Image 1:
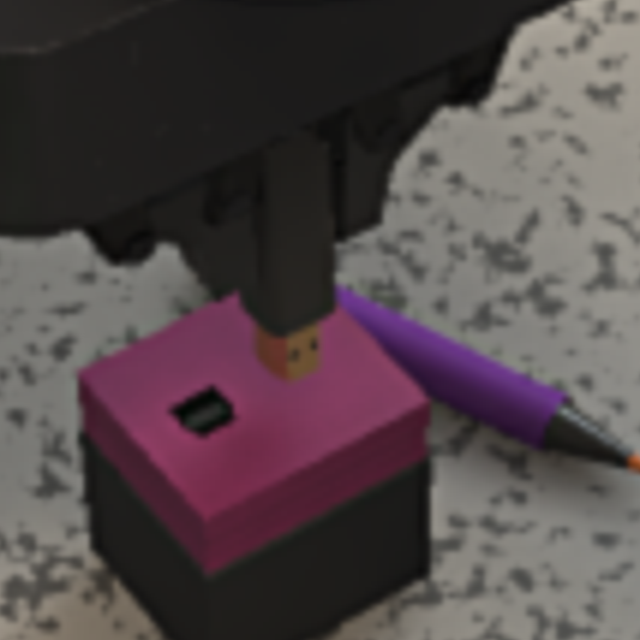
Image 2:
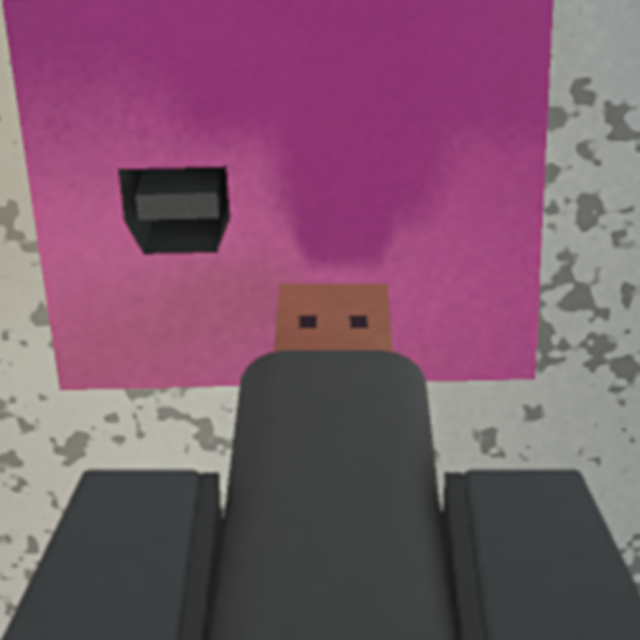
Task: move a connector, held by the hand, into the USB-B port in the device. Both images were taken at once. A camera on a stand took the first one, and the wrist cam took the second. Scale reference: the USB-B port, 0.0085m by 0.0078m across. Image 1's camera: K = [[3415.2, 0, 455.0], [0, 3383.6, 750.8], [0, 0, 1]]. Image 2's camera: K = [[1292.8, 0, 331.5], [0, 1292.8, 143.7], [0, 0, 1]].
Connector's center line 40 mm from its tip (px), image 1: (279, 163)
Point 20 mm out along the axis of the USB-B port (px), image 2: (142, 360)
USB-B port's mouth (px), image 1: (204, 412)
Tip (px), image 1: (292, 361)
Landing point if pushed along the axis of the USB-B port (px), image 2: (333, 264)
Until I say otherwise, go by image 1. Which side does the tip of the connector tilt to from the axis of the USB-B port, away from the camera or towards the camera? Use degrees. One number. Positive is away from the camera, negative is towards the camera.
-2
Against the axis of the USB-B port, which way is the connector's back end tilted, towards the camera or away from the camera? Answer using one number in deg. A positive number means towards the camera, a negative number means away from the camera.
-2
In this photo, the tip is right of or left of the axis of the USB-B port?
Right
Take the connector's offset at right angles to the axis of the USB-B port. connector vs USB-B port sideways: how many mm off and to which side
13.2 mm, right
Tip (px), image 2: (333, 324)
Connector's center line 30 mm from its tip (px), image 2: (332, 618)
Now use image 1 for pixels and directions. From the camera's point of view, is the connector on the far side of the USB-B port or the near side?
The far side
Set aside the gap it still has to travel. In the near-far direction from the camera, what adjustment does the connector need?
Move it nearer the camera.
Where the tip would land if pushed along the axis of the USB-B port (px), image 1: (293, 399)
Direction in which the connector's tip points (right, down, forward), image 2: [0.00, -0.40, 0.92]
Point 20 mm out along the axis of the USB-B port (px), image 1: (199, 323)
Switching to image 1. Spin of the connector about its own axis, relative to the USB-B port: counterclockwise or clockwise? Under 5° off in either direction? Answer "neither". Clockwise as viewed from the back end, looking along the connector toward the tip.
neither
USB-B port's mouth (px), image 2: (176, 211)
